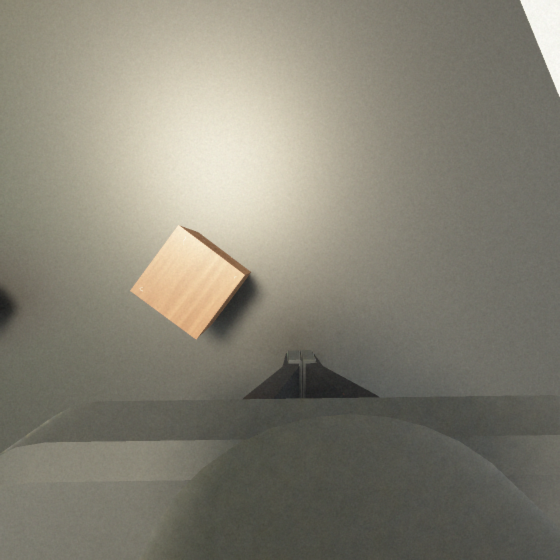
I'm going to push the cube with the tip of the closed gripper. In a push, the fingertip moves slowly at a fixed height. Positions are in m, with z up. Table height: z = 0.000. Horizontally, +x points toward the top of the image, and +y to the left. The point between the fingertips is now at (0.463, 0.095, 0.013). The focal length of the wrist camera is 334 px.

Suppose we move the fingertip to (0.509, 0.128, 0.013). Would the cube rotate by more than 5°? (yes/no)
yes

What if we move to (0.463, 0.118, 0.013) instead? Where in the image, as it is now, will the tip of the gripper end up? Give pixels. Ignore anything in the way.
(253, 374)

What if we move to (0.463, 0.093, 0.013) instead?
(304, 374)

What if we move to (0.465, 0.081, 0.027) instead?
(333, 380)

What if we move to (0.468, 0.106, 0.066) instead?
(276, 413)

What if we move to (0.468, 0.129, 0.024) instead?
(226, 372)
